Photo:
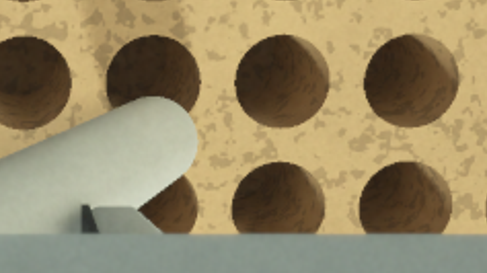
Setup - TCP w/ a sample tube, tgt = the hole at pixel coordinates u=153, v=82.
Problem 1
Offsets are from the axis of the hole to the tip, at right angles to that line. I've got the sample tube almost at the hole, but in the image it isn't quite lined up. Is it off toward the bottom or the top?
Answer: bottom
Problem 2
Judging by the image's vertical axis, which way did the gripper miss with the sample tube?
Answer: Down
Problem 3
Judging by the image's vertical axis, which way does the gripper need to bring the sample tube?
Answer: Up
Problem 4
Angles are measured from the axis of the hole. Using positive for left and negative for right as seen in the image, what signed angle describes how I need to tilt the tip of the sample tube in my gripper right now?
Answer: 23°
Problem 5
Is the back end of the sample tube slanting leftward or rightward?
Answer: It slants leftward.
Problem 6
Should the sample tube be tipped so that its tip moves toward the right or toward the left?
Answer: Its tip should move toward the left.
